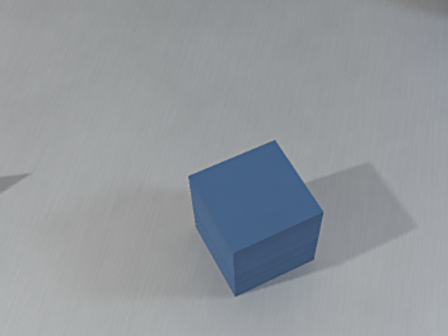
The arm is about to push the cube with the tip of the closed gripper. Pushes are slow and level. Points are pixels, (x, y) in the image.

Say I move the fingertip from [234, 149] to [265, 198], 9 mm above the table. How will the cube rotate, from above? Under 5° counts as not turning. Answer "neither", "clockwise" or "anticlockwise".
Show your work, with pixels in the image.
In the image, it goes mostly down.
The center of mass is at [254, 220]. Projected to the push's height, it's at [254, 233].
The push's line passes right of the center of mass.
Pushing down, right of the center of mass, turns it clockwise.
Answer: clockwise
